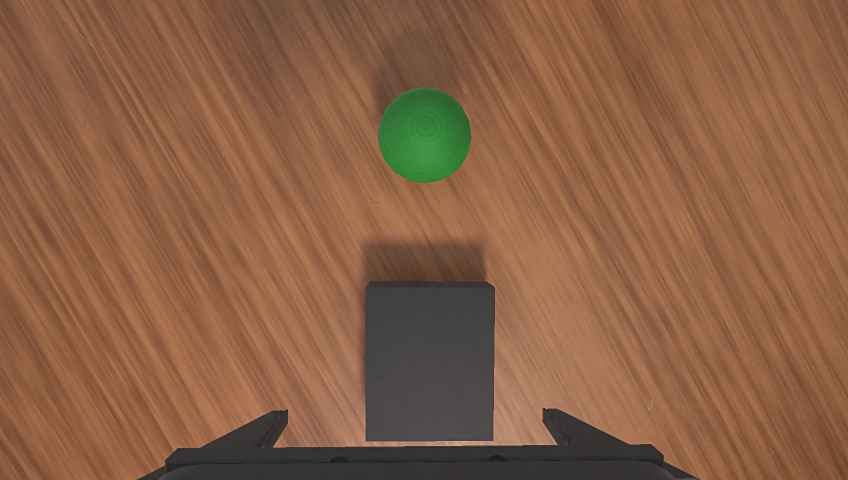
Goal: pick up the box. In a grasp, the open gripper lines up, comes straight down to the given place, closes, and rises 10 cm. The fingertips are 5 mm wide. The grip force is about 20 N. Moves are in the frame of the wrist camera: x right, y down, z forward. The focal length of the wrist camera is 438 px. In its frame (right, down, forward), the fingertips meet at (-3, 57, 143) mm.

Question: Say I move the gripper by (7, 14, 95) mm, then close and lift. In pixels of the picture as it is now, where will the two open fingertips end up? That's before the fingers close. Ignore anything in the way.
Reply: (355, 370) and (507, 370)

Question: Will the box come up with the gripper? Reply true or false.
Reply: false

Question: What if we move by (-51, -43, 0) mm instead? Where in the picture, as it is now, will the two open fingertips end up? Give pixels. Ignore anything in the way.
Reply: (131, 285) and (388, 285)

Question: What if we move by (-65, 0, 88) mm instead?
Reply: (215, 349) and (373, 348)
